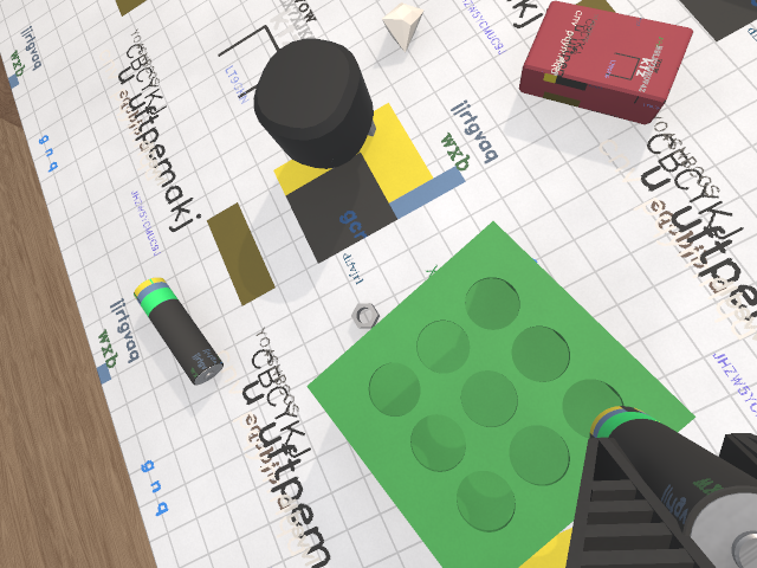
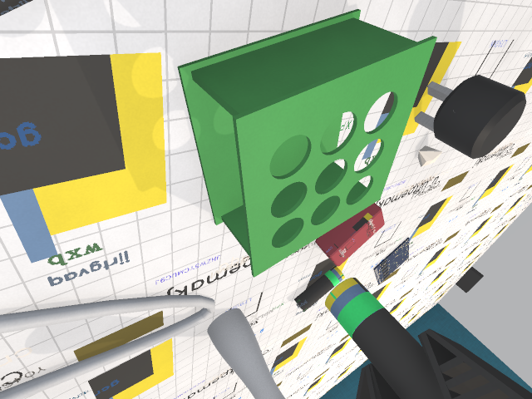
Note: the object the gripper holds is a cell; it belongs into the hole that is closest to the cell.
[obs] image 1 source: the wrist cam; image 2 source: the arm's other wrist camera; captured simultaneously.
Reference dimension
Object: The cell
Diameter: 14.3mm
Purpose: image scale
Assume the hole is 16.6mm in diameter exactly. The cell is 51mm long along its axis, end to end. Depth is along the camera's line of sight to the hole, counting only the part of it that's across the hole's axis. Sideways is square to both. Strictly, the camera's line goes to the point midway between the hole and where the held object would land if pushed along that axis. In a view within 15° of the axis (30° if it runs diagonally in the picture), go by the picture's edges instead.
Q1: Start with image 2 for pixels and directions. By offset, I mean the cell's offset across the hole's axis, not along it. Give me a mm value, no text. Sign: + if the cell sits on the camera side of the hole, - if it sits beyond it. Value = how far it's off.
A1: 4
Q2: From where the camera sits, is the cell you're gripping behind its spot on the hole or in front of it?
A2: In front
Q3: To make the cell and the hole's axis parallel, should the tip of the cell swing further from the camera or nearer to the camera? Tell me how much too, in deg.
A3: nearer, 6°
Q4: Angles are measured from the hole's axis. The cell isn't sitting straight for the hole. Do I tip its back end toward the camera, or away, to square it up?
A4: Away
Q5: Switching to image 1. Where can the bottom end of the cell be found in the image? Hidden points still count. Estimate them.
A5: [624, 439]
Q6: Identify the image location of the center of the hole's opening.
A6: [593, 408]
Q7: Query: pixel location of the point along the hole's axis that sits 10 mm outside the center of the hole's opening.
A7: [602, 412]
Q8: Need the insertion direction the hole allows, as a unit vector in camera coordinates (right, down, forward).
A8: [0.22, 0.19, 0.96]
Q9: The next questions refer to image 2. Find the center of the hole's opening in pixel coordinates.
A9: [288, 233]
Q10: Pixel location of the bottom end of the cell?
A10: [340, 291]
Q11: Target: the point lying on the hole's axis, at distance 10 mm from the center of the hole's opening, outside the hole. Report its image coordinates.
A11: [303, 249]
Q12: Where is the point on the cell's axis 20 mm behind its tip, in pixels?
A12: [384, 341]
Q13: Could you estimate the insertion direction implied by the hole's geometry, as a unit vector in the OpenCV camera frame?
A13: [-0.55, -0.60, 0.58]
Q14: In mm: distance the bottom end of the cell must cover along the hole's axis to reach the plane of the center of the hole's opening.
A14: 32 mm
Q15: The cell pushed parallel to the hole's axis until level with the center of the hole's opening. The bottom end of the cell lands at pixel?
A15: [284, 229]
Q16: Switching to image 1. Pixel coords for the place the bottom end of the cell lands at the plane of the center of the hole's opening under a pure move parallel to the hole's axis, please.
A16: [588, 421]
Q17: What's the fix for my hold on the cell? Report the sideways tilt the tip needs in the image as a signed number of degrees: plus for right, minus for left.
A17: -2°
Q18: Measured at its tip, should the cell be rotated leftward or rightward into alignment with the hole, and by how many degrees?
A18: Leftward, 2°
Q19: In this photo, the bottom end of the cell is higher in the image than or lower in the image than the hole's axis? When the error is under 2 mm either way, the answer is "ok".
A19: lower
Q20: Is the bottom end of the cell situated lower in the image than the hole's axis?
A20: yes
